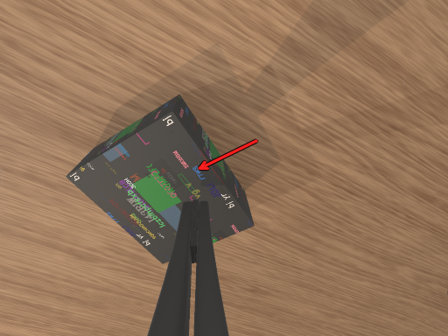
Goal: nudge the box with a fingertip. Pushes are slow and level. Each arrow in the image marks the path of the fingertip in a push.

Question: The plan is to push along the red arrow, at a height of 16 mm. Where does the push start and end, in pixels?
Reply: From [256, 140] to [199, 168]

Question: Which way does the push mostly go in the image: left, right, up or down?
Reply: left

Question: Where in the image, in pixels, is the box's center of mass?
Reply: [170, 184]

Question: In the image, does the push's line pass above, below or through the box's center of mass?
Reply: Through it

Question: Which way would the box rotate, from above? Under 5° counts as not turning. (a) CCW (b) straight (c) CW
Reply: b
